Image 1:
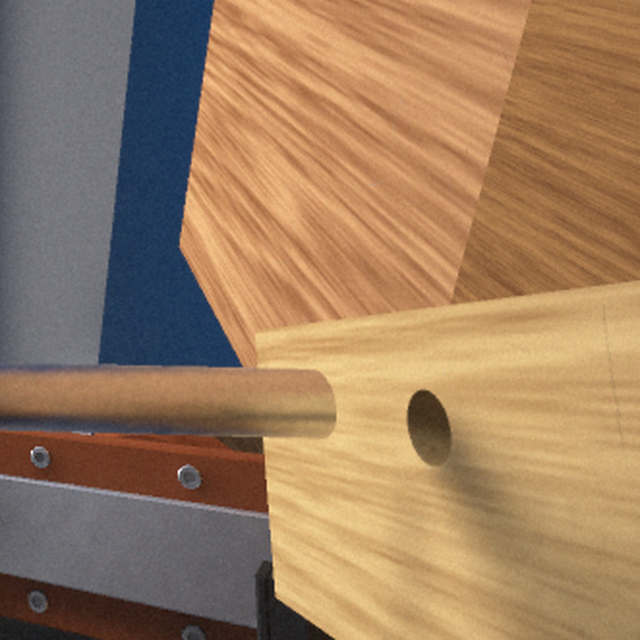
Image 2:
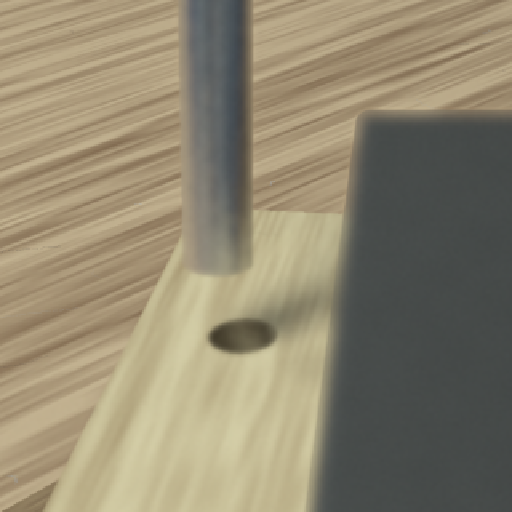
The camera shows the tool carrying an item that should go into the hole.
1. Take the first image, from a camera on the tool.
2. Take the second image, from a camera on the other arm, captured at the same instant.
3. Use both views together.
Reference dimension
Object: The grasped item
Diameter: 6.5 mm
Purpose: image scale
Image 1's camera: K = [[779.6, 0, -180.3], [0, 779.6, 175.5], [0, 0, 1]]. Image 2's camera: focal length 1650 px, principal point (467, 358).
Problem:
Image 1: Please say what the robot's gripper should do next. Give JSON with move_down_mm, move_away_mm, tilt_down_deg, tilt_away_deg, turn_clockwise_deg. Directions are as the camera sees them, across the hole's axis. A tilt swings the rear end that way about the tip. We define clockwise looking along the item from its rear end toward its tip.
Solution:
{"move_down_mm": 1.6, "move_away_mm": -1.4, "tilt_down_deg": -2, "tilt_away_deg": 6, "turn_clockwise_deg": 0}
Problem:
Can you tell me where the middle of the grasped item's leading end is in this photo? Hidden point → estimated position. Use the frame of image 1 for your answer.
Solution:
(316, 403)
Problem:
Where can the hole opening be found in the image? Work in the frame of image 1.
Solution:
(428, 427)
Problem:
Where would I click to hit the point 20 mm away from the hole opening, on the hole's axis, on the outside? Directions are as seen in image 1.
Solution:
(198, 414)
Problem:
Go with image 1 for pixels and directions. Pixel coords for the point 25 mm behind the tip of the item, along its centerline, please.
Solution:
(55, 397)
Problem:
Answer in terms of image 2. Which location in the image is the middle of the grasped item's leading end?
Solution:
(218, 263)
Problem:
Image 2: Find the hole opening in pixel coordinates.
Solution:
(242, 336)
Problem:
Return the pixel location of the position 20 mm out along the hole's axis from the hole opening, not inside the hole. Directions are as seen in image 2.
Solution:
(230, 148)
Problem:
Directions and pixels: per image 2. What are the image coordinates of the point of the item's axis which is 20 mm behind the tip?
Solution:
(215, 55)
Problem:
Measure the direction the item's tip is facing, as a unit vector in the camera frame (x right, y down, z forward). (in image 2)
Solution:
[-0.05, 0.91, 0.42]
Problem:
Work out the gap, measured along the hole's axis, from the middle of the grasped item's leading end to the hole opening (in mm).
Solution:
8.8 mm
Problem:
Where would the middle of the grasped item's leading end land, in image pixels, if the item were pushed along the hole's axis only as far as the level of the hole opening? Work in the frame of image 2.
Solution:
(223, 342)
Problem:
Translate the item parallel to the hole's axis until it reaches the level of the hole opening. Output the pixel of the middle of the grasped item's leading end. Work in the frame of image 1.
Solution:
(416, 409)
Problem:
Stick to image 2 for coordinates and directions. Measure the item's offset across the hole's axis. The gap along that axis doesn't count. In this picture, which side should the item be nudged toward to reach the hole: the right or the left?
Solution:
It should be nudged toward the right.
